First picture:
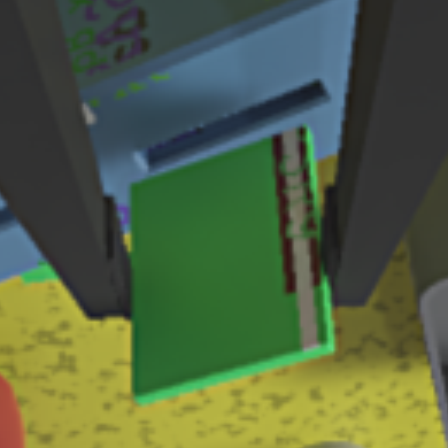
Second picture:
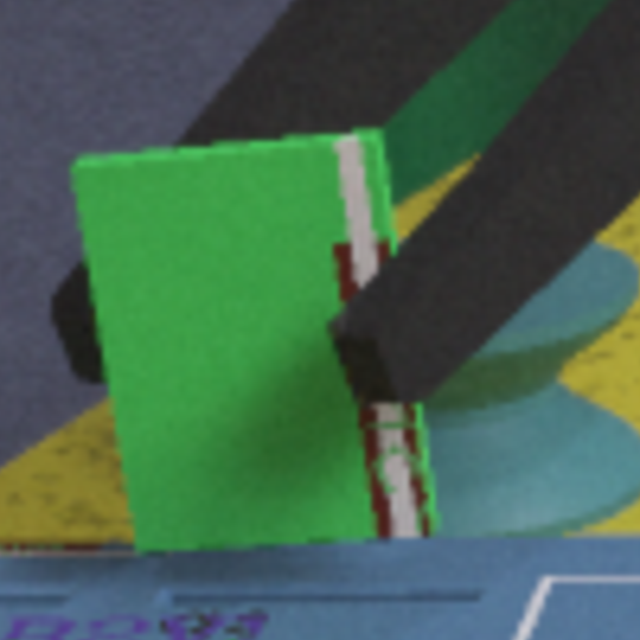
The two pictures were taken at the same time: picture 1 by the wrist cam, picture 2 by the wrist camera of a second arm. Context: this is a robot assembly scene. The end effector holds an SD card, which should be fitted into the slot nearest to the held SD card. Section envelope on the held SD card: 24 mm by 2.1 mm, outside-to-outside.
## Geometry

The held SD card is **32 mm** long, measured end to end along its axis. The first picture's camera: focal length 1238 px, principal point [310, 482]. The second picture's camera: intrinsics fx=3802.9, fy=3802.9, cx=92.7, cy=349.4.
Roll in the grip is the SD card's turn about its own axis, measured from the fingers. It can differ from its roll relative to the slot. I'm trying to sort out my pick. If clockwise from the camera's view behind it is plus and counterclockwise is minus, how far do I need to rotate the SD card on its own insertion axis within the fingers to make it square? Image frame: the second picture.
22°
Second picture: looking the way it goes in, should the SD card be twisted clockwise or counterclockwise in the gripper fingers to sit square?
clockwise
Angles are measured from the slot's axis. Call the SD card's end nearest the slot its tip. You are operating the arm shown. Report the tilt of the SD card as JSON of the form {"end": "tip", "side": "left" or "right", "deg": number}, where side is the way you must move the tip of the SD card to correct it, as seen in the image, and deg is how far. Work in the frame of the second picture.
{"end": "tip", "side": "left", "deg": 3}
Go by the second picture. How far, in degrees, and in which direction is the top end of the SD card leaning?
3° to the left
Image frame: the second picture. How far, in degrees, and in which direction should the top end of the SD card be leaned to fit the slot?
3° to the right
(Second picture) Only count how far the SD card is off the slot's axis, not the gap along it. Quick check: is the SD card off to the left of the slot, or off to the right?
It's off to the left.
